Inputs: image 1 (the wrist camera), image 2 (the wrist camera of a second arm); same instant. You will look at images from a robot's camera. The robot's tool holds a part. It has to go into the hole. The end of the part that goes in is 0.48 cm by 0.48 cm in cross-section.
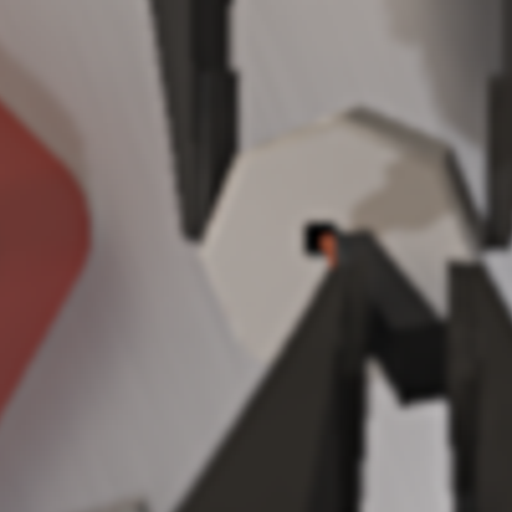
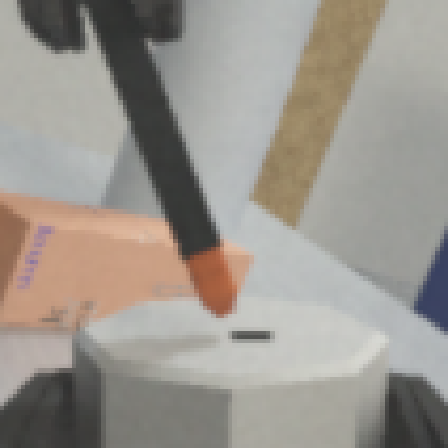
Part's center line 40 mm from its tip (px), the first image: [403, 336]
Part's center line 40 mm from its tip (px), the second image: [109, 6]
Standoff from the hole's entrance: 2.7 mm
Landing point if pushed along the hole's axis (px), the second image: [225, 335]
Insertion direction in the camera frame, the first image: [0.07, -0.15, 0.99]
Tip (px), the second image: [225, 314]
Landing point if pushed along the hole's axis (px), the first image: [344, 240]
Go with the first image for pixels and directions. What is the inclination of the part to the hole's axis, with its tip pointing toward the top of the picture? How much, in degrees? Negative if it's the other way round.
1
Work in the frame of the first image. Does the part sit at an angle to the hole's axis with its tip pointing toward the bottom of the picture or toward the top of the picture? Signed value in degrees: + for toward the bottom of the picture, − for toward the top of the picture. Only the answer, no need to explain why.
-1
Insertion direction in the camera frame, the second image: [-0.03, 0.99, 0.17]
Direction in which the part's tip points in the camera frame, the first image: [-0.29, -0.16, 0.94]
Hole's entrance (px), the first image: [321, 239]
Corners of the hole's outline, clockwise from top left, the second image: [230, 329], [272, 330], [273, 341], [229, 341]
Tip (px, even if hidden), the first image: [340, 244]
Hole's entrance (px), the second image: [251, 335]
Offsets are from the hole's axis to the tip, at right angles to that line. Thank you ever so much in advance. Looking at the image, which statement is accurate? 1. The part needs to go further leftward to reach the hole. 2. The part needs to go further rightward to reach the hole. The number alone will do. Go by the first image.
1
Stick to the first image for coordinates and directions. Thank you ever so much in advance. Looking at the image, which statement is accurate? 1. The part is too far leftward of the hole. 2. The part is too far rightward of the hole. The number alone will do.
2
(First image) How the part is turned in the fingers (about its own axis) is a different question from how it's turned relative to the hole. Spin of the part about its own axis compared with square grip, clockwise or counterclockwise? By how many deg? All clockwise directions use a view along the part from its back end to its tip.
Can't tell exactly from this view: probably between 15 deg clockwise and 21 deg counterclockwise. A closer look or another angle would help.
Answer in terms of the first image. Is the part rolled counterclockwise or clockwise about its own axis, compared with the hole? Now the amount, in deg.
Unclear from this view: probably between 17 deg clockwise and 19 deg counterclockwise. I'd look again from closer, or from another side.
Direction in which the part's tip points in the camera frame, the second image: [0.33, 0.93, 0.17]
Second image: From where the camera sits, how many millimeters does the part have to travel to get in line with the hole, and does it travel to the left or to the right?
3.3 mm, to the right
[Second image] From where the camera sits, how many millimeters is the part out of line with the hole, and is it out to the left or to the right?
3.3 mm, to the left
